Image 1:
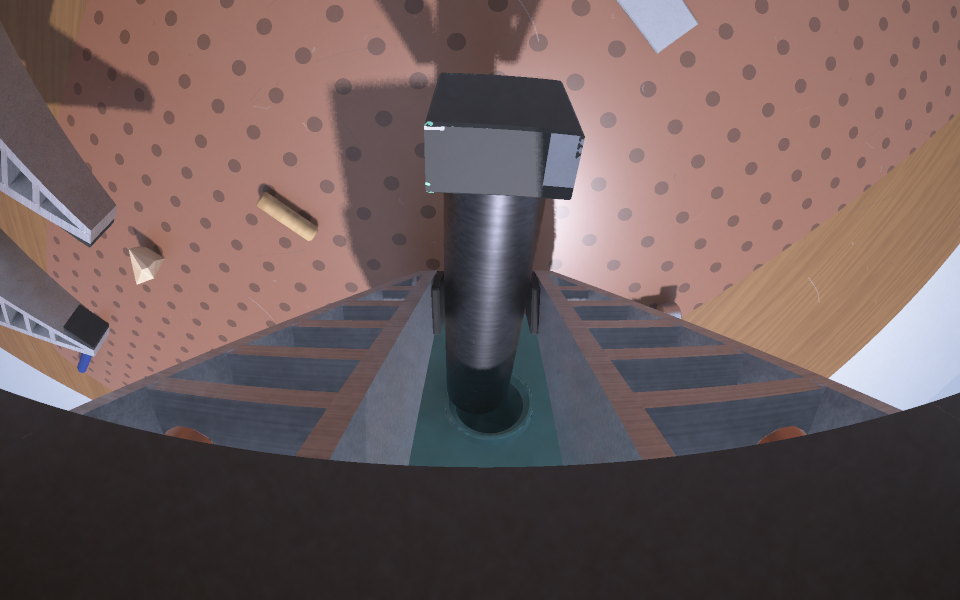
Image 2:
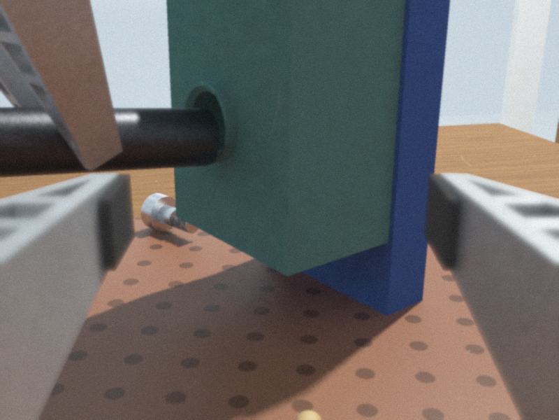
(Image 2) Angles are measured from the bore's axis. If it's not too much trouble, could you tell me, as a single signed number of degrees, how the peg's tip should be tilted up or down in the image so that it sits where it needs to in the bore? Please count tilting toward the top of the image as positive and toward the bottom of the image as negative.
+6°
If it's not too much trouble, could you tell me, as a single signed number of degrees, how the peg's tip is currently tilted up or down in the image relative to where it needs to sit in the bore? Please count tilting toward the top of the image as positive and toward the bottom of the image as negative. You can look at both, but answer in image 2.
-6°
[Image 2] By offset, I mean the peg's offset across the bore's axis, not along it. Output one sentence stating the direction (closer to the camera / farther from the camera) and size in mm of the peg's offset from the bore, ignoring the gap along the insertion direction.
The peg is 3 mm closer to the camera.
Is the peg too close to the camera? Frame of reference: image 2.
Yes.
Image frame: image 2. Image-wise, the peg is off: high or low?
Low
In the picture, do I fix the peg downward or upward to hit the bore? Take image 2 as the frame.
Fix it upward in the picture.
